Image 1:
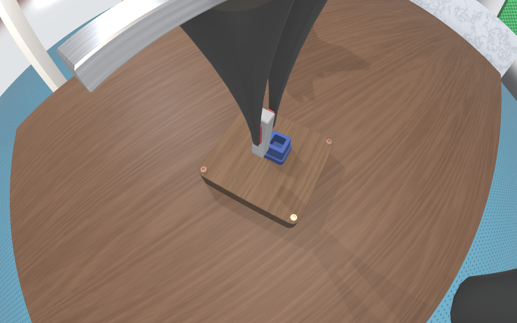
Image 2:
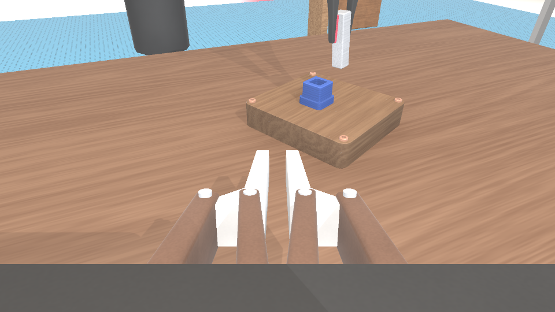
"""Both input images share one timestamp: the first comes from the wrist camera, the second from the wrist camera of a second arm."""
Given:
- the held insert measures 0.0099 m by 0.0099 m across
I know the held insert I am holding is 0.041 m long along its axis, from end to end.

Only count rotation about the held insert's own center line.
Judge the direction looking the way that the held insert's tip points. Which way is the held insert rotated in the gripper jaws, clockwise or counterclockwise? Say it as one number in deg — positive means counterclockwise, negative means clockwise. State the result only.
5
